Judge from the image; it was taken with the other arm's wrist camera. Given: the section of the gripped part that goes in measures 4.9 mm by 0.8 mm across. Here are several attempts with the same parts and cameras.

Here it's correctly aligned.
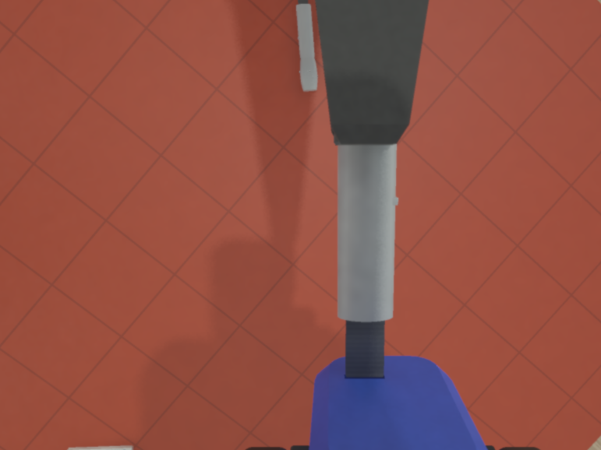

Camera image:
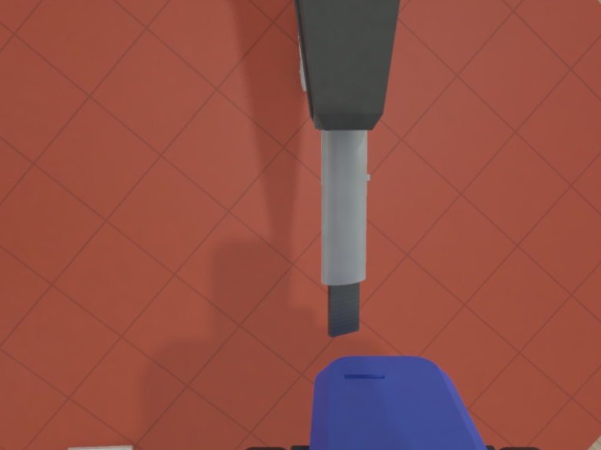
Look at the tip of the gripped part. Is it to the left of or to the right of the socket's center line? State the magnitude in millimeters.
Left, 3 mm

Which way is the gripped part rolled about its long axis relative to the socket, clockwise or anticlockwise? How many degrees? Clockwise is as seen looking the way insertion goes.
Anticlockwise, 31°

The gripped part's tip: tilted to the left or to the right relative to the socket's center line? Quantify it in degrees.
0°
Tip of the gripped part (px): (343, 333)

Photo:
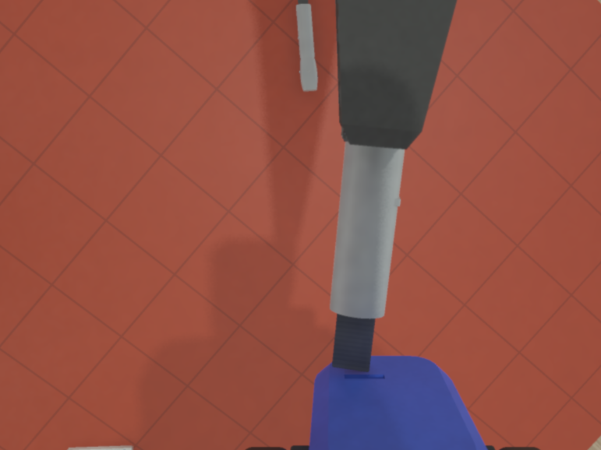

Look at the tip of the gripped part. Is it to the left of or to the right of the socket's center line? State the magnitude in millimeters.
Left, 2 mm

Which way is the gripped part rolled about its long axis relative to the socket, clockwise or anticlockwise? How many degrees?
Clockwise, 6°

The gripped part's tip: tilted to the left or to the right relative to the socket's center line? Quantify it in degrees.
Left, 5°
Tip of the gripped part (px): (350, 368)

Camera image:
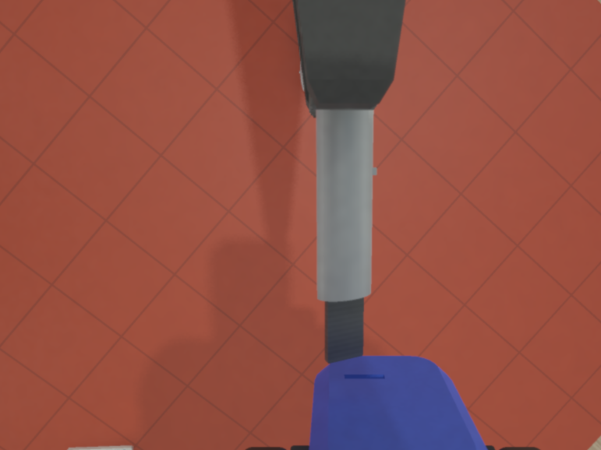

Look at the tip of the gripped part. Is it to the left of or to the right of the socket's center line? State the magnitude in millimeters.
Left, 3 mm

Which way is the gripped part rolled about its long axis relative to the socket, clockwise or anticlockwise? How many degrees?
Anticlockwise, 27°

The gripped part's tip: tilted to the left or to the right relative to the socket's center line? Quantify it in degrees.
0°
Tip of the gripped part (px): (344, 358)

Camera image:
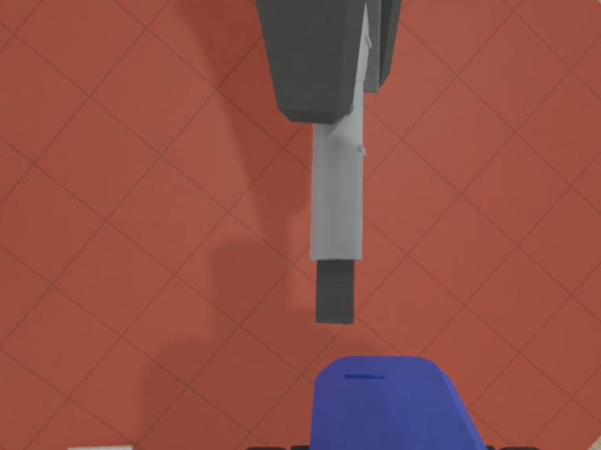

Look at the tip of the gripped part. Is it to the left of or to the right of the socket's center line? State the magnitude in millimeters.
Left, 4 mm

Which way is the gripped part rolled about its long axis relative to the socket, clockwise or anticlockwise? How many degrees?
Clockwise, 17°
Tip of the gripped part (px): (334, 323)
